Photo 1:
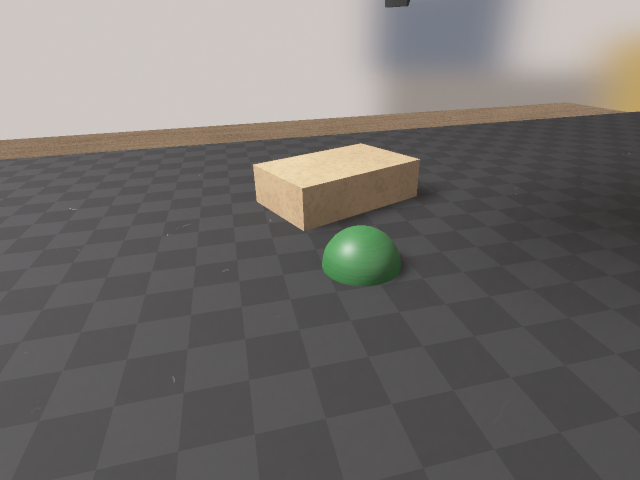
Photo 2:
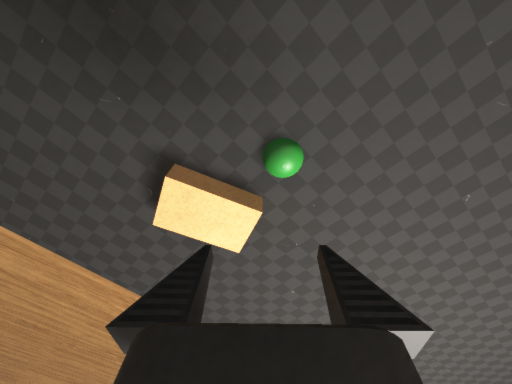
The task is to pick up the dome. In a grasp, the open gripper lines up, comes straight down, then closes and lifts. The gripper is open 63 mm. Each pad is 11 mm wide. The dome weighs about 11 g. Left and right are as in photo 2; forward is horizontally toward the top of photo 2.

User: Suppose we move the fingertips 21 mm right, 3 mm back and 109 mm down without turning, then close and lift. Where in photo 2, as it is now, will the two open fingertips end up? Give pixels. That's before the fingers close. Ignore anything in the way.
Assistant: (253, 172) and (316, 172)

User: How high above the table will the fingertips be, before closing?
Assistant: 12 mm

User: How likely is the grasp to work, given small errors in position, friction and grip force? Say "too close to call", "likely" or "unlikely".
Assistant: unlikely
